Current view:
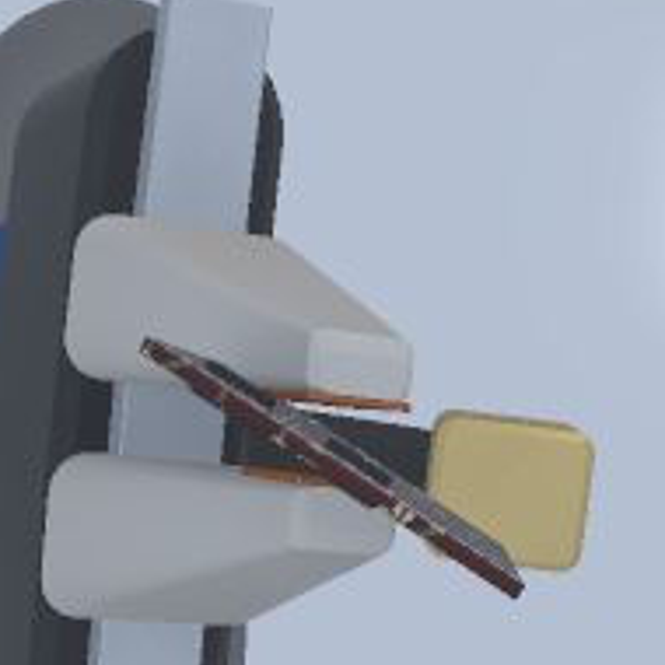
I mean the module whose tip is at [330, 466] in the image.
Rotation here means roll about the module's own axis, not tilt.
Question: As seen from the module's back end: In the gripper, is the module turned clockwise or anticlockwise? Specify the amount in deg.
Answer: anticlockwise, 27°
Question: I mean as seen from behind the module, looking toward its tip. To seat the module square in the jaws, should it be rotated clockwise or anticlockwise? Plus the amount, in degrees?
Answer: clockwise, 27°
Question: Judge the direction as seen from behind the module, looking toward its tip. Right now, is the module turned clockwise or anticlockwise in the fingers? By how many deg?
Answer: anticlockwise, 27°
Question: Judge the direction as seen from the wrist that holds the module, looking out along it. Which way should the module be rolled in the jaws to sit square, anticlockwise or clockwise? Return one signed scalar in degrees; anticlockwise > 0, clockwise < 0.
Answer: -27
